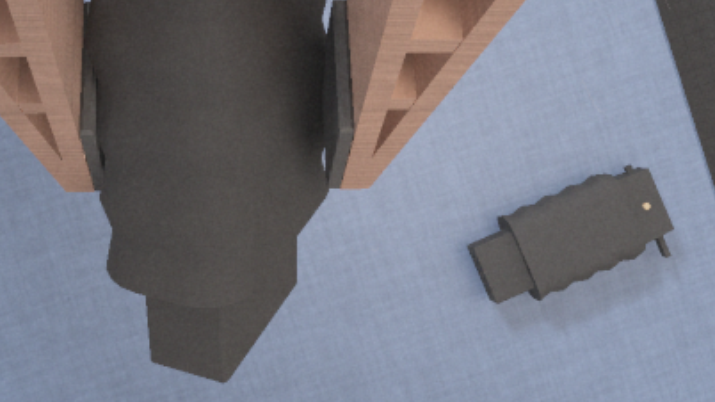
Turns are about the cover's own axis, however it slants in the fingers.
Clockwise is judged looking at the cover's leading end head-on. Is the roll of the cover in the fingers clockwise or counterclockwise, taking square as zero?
counterclockwise
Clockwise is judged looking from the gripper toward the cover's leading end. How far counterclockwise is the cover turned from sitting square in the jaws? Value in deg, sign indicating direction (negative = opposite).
-26
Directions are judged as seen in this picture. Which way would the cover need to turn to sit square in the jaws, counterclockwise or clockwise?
counterclockwise
